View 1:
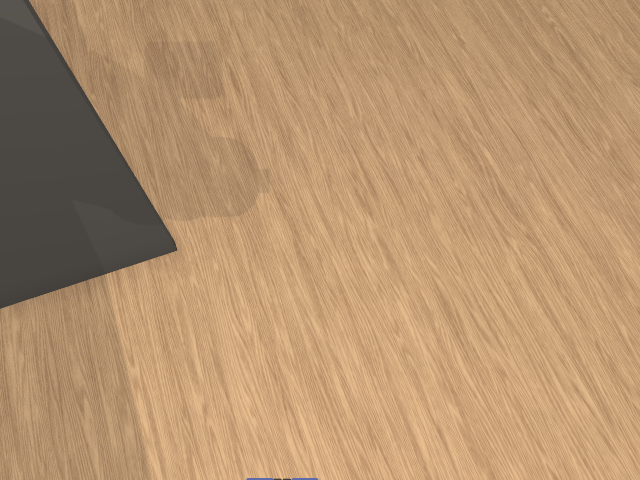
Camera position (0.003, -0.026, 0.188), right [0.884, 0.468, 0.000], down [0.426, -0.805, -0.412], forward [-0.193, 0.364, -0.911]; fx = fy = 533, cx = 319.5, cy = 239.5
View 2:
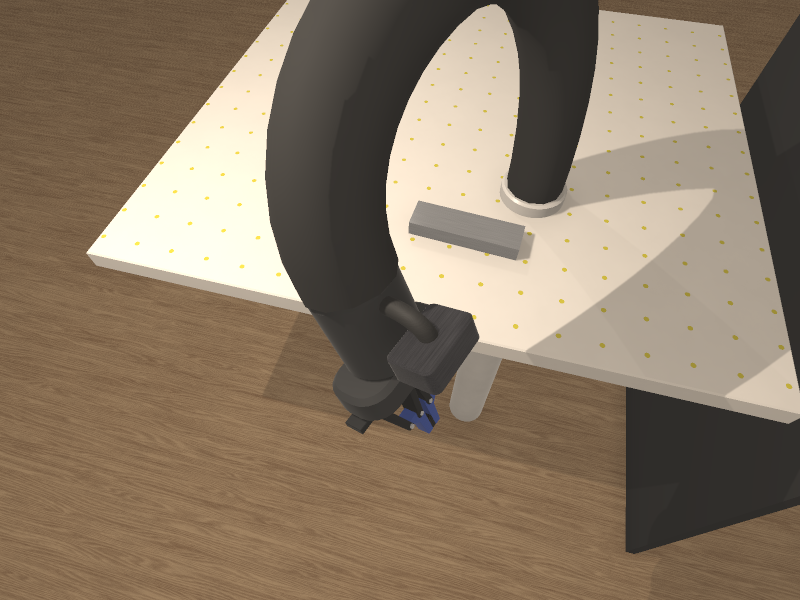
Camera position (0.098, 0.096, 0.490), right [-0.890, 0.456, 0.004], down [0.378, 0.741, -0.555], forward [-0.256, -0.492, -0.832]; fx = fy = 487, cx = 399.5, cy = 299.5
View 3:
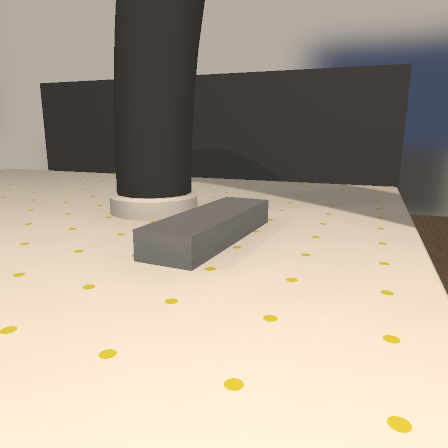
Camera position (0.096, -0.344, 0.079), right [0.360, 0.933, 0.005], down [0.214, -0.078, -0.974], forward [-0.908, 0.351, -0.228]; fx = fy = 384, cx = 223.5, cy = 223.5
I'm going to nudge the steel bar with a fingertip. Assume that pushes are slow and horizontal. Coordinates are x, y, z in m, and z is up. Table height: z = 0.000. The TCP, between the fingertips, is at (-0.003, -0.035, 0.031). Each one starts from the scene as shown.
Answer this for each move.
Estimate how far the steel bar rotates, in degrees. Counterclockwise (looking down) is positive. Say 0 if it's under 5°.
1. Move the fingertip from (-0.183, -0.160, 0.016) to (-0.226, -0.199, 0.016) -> 20
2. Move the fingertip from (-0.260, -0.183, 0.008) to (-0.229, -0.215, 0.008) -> 0
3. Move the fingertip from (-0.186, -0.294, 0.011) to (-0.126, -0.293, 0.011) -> 21
